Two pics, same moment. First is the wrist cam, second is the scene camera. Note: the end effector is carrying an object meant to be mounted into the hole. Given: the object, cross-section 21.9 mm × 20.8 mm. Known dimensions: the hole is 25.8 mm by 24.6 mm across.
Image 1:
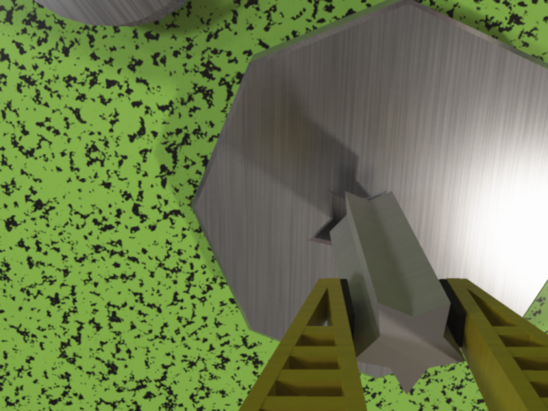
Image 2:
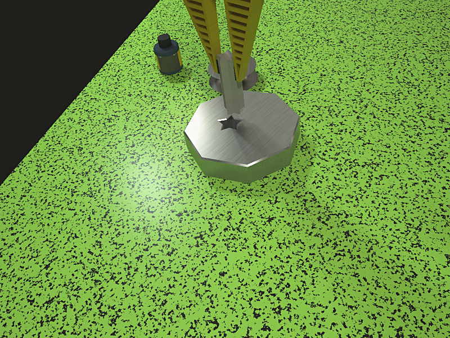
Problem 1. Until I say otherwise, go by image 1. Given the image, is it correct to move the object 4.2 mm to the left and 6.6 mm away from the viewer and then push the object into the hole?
Yes. It's already straight, so go ahead.
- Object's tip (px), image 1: (367, 220)
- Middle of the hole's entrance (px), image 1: (354, 227)
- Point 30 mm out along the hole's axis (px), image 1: (366, 267)
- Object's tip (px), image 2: (234, 109)
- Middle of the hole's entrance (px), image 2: (230, 122)
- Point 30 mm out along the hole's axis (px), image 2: (227, 100)
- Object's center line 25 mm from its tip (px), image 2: (231, 90)
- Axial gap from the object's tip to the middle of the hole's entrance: 14.1 mm
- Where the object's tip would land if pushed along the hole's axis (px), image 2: (235, 119)
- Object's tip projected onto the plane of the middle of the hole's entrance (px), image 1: (361, 205)
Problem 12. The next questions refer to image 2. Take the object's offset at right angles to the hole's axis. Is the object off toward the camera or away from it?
away
